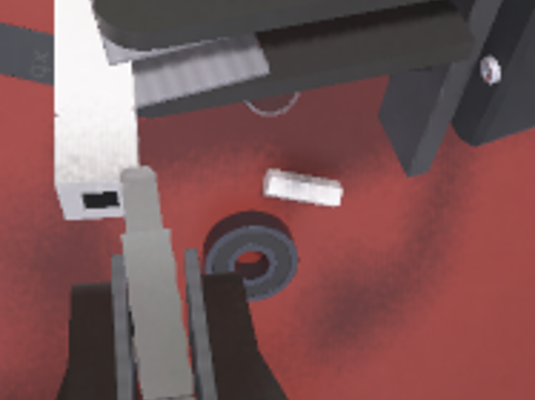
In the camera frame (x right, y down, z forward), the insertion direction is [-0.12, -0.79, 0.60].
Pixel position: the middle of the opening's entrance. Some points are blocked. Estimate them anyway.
[100, 200]

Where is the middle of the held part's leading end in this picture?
[136, 172]

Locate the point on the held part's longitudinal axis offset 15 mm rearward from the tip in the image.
[152, 289]

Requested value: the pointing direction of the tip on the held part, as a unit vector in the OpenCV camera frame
[-0.16, -0.81, 0.56]

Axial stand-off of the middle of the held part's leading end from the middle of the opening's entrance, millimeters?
4.9 mm

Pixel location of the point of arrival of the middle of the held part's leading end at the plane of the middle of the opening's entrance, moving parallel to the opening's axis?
[134, 136]

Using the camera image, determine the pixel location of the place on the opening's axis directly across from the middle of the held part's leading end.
[102, 232]

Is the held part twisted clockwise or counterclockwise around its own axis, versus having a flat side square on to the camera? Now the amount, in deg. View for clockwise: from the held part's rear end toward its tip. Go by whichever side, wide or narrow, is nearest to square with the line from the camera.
Can't tell exactly from this view: somewhere between 11° clockwise and 28° counterclockwise. A closer look or another angle would help.

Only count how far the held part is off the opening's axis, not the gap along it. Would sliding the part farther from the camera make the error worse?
No

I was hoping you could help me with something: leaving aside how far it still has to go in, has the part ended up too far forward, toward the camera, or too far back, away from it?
forward

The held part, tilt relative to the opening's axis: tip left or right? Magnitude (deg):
3° left

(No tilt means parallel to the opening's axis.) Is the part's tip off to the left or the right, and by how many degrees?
The left, 3°

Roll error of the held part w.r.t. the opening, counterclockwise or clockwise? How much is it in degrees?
Can't tell exactly from this view: probably between 10° clockwise and 29° counterclockwise. I'd look again from closer, or from another side.

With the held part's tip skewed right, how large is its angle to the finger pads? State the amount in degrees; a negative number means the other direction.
-3

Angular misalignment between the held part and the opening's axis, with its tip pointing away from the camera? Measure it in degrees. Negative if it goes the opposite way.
-2

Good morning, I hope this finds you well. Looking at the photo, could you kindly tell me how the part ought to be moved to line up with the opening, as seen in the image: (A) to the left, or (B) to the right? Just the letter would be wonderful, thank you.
A

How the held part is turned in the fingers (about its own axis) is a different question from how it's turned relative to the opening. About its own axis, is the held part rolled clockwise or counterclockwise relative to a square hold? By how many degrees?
Hard to tell from this view: somewhere between 8° clockwise and 30° counterclockwise. A closer look or another angle would help.
